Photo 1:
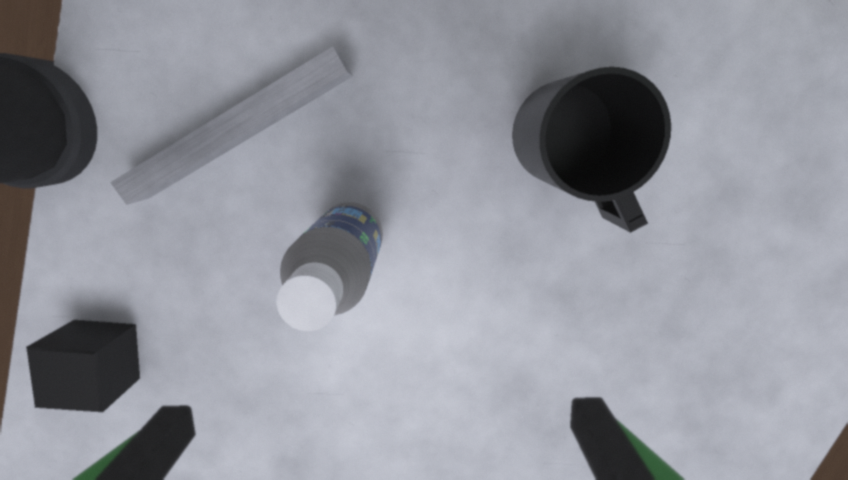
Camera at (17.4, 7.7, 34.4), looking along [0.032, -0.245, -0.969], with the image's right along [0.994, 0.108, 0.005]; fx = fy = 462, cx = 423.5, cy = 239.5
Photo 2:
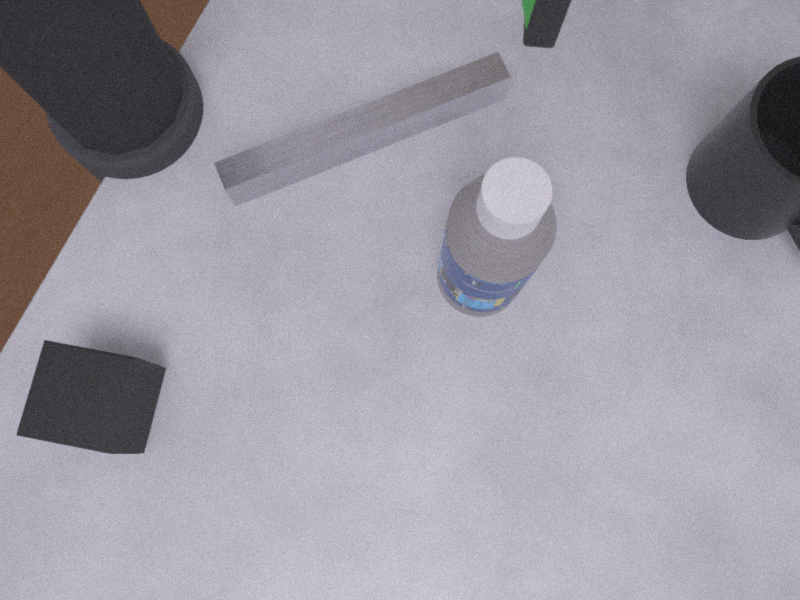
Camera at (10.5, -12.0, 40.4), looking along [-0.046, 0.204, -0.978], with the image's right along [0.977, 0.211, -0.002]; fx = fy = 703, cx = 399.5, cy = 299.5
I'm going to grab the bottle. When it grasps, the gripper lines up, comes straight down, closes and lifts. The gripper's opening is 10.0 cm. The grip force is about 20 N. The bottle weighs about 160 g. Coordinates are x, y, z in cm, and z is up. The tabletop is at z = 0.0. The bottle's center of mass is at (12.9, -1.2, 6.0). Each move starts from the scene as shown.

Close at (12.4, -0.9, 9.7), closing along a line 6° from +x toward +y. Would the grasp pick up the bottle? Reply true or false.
true

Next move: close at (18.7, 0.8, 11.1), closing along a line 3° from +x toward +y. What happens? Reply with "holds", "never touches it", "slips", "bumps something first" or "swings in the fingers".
bumps something first

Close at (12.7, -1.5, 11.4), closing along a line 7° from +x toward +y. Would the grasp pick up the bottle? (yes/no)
yes

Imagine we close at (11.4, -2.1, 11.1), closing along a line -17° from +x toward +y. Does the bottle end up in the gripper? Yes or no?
No
